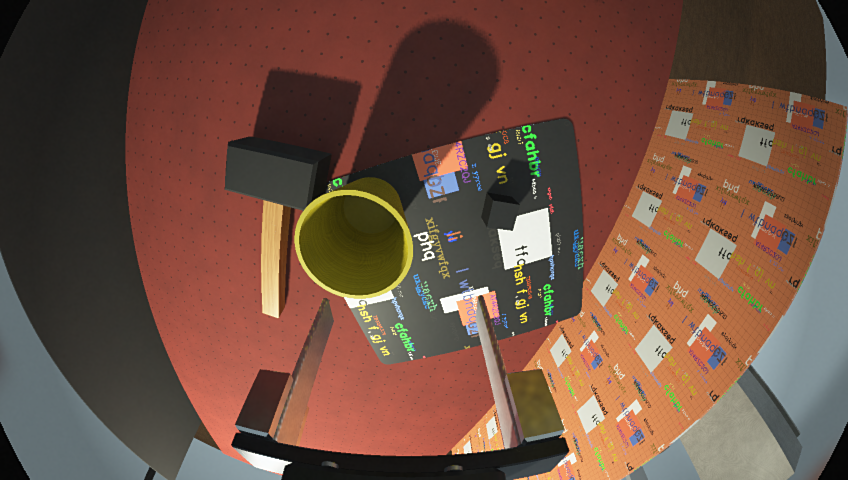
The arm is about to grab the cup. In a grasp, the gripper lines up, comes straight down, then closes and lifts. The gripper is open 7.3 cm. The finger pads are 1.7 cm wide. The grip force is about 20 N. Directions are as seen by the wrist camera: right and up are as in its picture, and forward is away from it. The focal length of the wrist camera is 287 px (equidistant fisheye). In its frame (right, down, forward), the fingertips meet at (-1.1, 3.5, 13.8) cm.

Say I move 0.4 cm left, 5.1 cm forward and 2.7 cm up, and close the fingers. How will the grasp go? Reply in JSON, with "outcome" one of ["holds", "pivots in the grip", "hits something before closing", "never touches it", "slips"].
{"outcome": "never touches it"}

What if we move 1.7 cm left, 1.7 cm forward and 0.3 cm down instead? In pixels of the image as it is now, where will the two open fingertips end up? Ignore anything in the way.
(313, 307) and (440, 307)

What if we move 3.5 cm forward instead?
(349, 296) and (465, 294)

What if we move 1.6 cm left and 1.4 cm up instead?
(301, 281) and (444, 279)

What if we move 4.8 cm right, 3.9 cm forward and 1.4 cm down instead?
(425, 318) and (534, 312)
